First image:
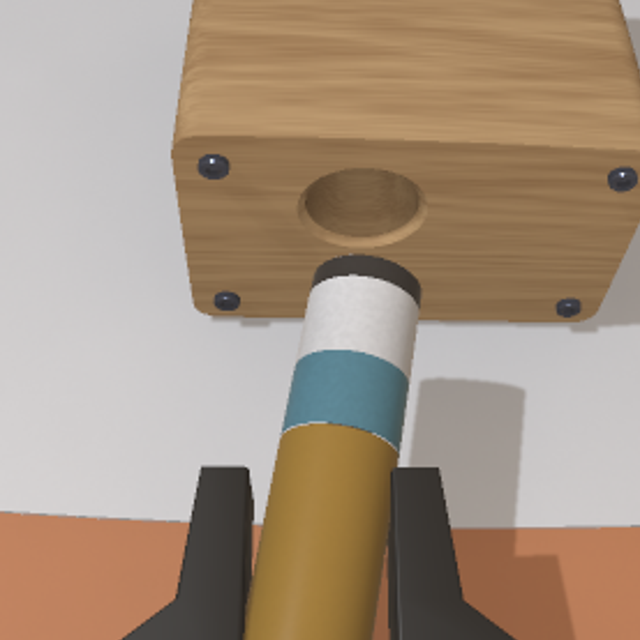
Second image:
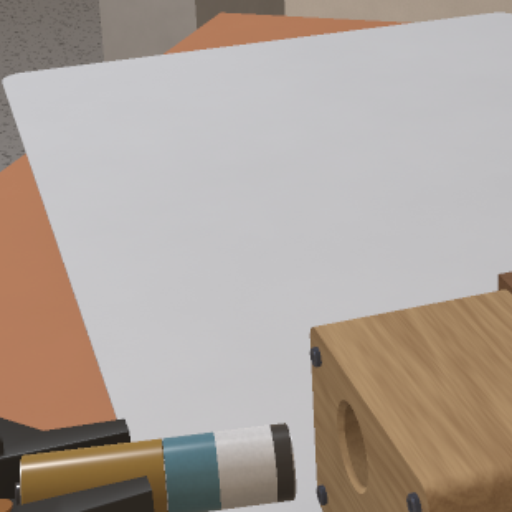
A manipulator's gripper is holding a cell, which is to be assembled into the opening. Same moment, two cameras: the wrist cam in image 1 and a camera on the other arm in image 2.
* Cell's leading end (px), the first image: (367, 284)
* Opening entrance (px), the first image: (362, 209)
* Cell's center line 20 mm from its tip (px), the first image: (344, 421)
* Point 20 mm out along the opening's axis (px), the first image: (365, 335)
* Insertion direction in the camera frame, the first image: [-0.01, -0.85, 0.53]
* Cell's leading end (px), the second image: (291, 461)
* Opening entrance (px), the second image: (352, 446)
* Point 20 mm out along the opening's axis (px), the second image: (252, 469)
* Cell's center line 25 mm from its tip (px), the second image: (159, 478)
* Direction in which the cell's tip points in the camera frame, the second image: [0.98, -0.08, 0.16]
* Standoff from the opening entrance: 12 mm
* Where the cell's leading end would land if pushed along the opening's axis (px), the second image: (352, 447)
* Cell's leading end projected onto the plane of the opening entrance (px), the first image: (365, 209)

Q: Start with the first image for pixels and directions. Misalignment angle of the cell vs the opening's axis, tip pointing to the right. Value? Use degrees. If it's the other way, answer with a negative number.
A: 9

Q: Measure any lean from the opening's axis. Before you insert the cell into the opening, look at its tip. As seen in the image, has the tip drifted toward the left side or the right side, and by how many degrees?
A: The right side, 9 degrees

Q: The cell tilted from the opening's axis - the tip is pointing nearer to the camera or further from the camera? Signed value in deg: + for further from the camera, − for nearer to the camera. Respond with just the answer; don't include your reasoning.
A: 1

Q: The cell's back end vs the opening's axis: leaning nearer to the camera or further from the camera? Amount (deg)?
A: Nearer, 1°

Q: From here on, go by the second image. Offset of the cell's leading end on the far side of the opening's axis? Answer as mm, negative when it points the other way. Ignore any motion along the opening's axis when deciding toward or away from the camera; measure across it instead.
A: 0
